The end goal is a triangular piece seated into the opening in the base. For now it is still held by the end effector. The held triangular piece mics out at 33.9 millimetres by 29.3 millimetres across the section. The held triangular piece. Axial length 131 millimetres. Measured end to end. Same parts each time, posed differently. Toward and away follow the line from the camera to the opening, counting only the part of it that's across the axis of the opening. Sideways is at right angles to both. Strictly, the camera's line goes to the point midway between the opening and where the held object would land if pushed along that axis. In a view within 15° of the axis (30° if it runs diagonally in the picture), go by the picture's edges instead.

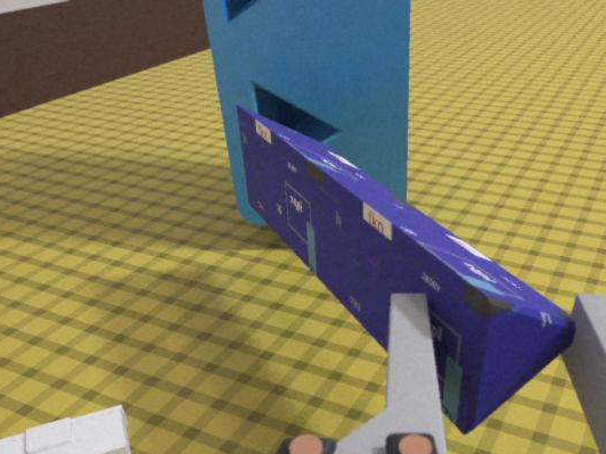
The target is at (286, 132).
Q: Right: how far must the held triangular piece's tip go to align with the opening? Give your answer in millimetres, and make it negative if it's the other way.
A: 3.7
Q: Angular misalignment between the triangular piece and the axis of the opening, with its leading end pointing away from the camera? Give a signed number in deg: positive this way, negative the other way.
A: 13.0
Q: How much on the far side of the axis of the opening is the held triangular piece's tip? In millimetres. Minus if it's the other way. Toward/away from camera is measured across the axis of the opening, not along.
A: -0.7

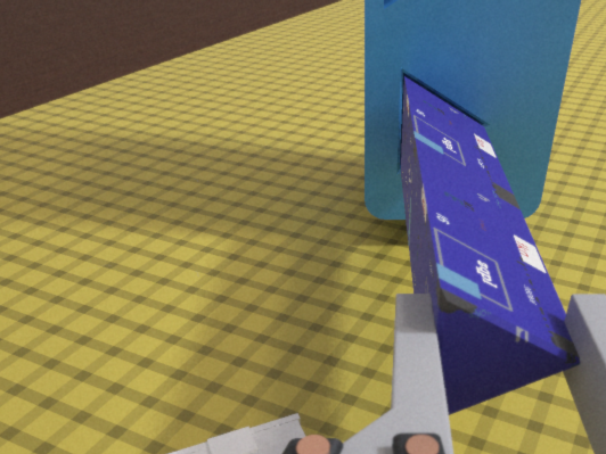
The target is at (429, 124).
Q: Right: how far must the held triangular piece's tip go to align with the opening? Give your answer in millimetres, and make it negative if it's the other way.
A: 0.0
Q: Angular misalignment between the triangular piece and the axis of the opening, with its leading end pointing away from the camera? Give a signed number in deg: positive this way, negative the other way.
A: 0.0
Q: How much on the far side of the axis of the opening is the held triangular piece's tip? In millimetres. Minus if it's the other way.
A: 0.0

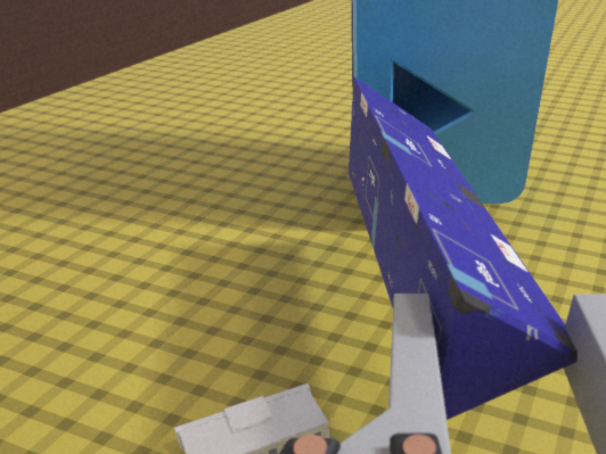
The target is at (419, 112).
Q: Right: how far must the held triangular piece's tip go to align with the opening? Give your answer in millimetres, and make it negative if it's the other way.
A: 15.9
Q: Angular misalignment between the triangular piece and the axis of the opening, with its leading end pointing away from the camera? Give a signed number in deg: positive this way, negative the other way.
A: -1.8
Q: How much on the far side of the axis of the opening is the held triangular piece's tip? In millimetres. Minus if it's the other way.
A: -4.9

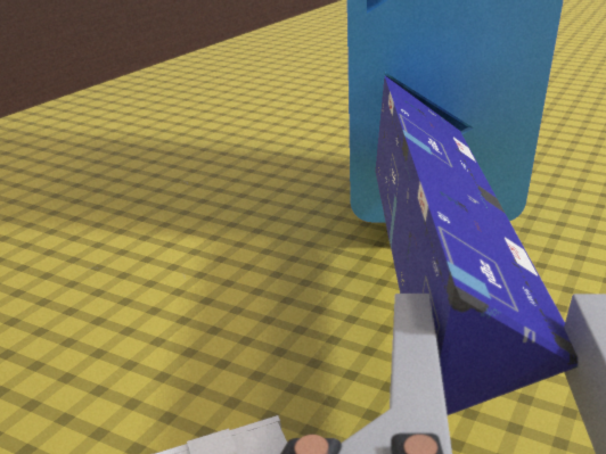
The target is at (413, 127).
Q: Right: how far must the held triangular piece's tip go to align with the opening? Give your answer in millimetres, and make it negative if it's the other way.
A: 2.5
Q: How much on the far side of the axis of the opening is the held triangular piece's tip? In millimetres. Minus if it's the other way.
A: -1.8

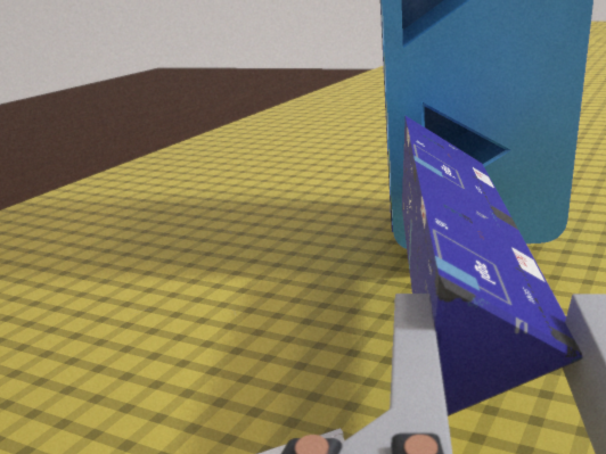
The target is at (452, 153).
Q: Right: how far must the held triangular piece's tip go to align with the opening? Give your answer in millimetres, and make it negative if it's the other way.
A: 8.9
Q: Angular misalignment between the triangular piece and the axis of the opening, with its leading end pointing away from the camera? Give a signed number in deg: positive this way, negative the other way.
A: 0.0

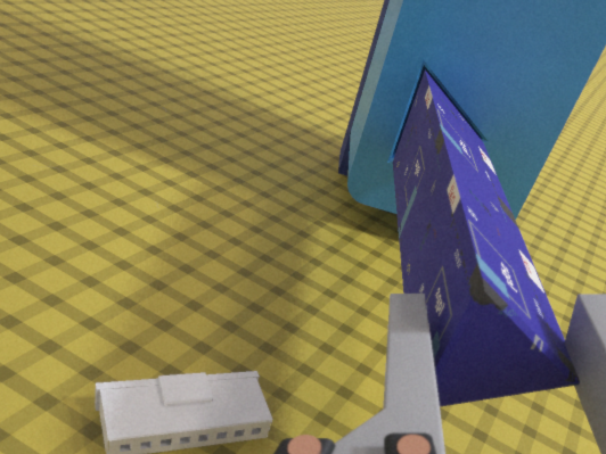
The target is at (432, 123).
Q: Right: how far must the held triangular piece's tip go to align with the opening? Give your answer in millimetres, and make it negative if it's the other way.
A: 0.0
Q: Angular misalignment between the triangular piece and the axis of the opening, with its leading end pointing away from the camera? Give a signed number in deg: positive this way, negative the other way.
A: 0.0
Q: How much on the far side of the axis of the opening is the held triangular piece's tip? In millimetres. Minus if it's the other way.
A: -0.1

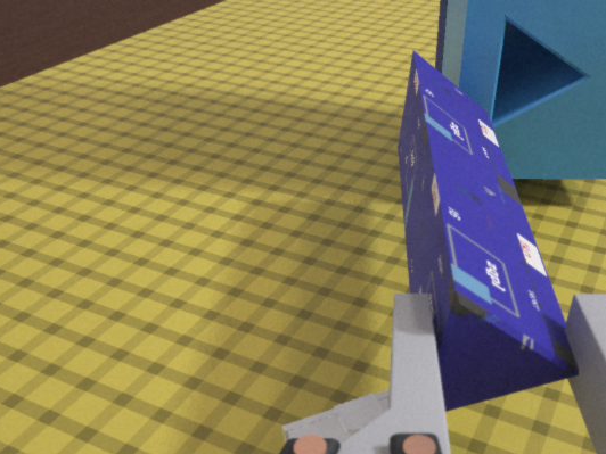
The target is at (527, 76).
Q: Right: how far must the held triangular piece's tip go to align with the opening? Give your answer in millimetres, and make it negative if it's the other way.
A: 32.8
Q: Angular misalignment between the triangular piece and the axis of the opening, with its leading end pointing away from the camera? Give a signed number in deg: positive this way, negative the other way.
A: 0.0

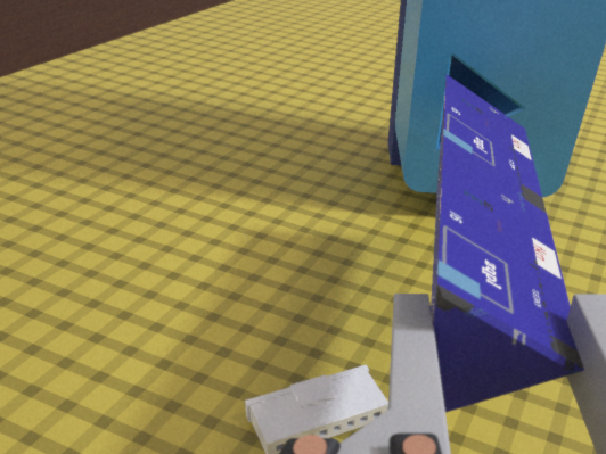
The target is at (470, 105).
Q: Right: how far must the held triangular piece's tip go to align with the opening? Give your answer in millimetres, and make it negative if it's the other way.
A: 3.1
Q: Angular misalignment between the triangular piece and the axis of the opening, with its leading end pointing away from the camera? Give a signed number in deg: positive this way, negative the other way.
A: 6.2
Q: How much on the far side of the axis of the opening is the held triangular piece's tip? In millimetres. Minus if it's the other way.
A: -3.9
